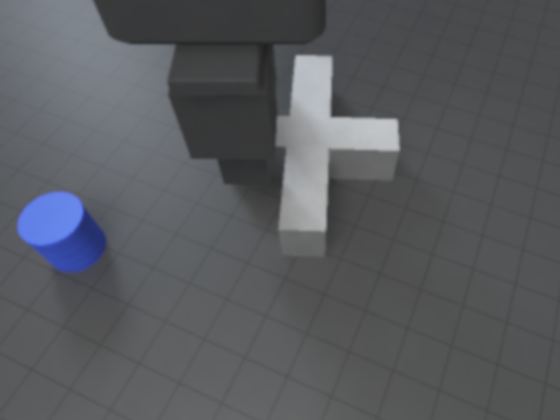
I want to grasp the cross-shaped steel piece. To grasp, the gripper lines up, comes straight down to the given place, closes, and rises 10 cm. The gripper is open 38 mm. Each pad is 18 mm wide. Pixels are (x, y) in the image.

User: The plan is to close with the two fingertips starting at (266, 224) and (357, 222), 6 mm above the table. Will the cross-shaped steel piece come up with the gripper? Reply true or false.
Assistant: true
